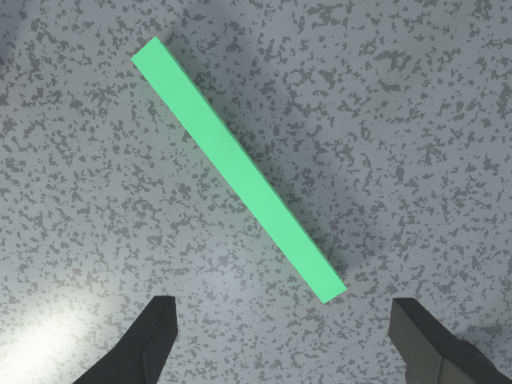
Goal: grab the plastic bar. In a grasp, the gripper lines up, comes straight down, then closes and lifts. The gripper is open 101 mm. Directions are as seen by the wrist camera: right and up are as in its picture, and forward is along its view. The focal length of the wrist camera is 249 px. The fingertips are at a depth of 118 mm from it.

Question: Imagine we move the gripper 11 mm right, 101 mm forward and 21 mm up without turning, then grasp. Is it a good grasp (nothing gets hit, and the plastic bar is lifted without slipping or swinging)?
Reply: No

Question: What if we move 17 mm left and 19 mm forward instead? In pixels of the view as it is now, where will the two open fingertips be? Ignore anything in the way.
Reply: [156, 298] and [340, 299]
